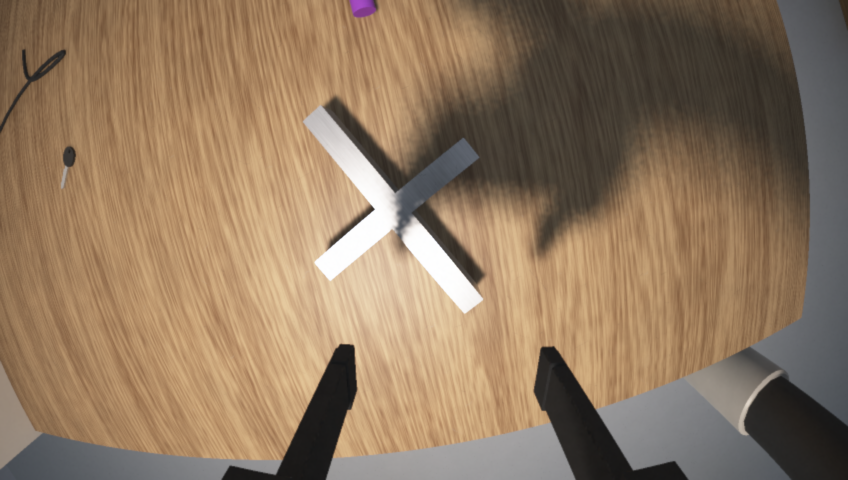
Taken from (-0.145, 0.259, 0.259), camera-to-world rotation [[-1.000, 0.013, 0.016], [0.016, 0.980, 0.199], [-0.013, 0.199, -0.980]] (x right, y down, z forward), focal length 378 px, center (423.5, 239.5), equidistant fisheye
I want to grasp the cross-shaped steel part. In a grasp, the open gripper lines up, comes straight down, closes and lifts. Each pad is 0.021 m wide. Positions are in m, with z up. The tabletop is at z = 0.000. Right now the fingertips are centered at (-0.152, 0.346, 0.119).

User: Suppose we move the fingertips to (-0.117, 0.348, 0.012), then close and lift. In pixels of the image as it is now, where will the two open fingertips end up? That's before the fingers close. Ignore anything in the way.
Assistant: (336, 291) and (448, 295)

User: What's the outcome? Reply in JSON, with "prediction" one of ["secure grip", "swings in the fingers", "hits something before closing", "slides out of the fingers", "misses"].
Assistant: {"prediction": "hits something before closing"}
